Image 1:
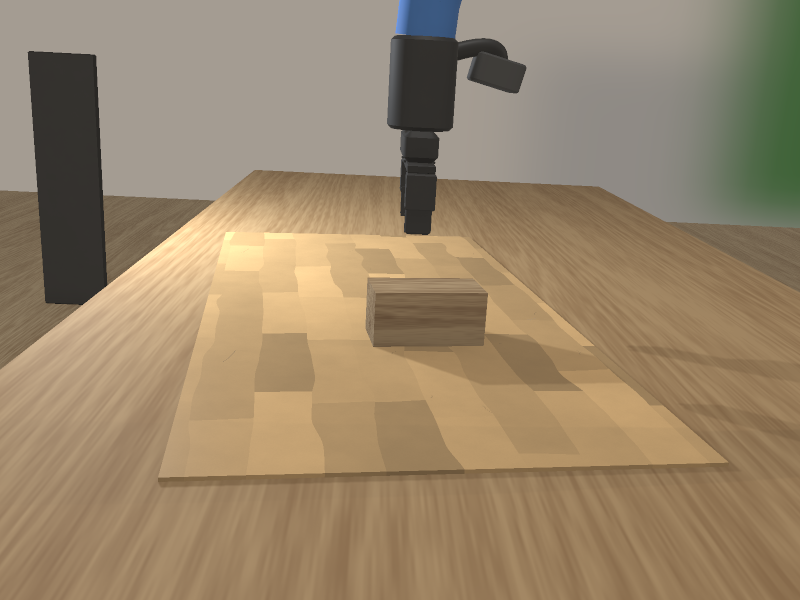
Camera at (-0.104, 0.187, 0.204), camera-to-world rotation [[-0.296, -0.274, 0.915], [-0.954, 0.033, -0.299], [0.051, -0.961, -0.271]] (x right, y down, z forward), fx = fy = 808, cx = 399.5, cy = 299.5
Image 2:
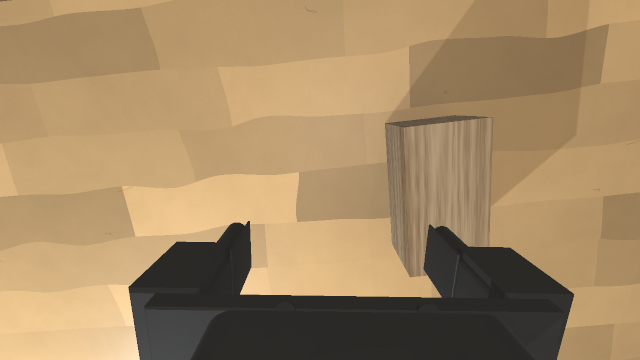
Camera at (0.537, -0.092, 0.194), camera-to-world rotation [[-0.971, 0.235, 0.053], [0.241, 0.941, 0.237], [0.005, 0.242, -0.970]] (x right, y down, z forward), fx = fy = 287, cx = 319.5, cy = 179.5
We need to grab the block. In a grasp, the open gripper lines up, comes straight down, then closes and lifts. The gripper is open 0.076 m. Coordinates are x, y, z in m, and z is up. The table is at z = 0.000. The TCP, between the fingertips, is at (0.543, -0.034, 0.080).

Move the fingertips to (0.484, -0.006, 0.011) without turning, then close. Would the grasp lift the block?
Yes

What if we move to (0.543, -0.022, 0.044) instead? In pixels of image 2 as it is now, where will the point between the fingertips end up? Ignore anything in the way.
(339, 234)

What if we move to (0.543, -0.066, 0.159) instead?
(326, 302)

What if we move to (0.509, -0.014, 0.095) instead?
(437, 287)

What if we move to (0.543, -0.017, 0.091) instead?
(349, 294)
